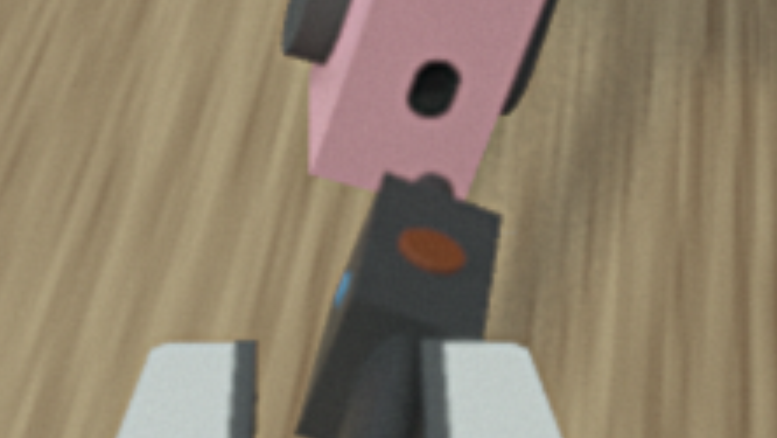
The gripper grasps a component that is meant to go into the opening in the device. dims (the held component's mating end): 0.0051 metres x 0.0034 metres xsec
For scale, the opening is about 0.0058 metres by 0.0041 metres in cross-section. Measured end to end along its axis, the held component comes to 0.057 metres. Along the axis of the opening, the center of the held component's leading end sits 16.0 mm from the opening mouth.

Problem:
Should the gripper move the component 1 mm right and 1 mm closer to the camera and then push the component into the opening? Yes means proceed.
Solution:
No. Tilt the component's tail end 9° right and 4° farther from the camera, pivoting on its leading end. Then make that move, and slide it straight in.
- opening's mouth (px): (433, 89)
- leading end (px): (429, 199)
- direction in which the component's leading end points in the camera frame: [0.14, -0.40, 0.91]
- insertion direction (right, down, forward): [-0.01, -0.45, 0.89]
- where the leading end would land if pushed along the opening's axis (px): (418, 100)
